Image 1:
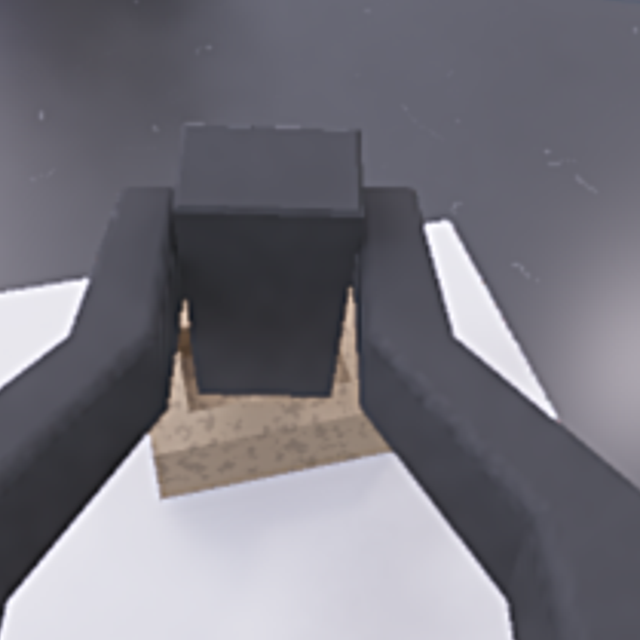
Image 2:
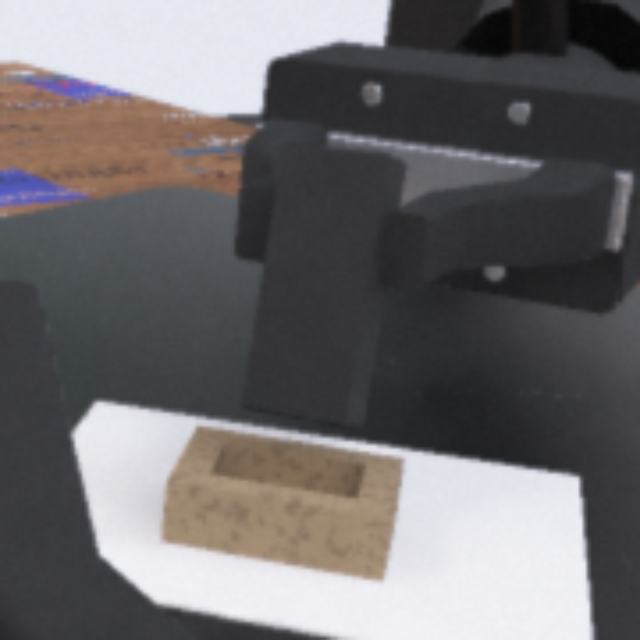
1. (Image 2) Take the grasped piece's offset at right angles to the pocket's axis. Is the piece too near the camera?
No

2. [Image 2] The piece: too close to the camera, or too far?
Too far

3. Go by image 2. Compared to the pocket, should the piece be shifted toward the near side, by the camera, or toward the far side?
Toward the near side, 8.5 mm.

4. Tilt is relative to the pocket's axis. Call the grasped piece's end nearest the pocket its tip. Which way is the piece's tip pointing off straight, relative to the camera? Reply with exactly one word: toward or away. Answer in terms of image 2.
toward

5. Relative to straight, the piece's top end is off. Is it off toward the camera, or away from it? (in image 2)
away

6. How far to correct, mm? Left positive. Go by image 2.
1.3 mm

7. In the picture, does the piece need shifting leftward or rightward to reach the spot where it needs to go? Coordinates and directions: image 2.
It needs shifting leftward.

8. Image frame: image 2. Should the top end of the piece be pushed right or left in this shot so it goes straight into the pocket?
Left.

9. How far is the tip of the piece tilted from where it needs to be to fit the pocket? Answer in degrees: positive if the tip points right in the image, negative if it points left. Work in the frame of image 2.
-3°

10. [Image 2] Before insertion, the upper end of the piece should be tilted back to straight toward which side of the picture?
Left
